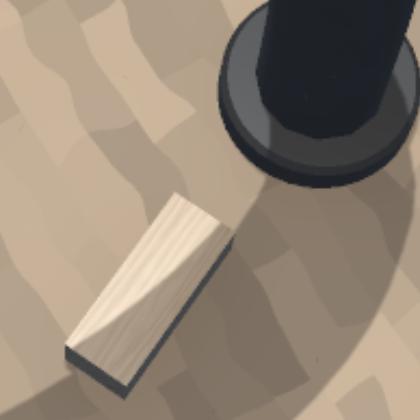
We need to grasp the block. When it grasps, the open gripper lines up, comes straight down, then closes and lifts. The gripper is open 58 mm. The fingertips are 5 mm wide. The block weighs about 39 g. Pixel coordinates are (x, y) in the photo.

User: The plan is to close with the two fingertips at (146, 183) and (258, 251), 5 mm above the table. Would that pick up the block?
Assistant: No
